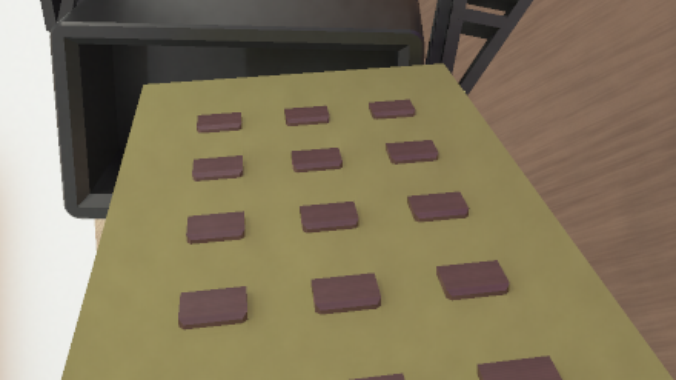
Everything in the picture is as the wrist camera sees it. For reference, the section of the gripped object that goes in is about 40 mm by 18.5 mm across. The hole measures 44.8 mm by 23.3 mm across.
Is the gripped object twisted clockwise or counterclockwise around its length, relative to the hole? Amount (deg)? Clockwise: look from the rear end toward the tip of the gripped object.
2° counterclockwise
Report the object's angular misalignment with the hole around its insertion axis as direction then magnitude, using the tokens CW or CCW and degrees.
CCW 2
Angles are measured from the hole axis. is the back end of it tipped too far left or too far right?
right
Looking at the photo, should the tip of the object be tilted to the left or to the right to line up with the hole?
To the right.
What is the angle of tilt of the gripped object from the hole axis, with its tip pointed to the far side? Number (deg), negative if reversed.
+4
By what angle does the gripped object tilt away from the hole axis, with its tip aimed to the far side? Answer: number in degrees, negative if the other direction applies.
+4
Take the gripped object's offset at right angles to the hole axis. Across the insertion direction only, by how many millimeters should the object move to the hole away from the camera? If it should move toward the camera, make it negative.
+3 mm
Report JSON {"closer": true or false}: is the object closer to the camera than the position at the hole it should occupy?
{"closer": true}
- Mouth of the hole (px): (238, 128)
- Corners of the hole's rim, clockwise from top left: (75, 47), (398, 54), (394, 206), (86, 198)
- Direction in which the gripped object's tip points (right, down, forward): [-0.15, -0.24, 0.96]
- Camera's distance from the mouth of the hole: 12.7 cm
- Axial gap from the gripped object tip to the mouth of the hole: 3 mm
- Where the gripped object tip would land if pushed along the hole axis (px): (301, 123)
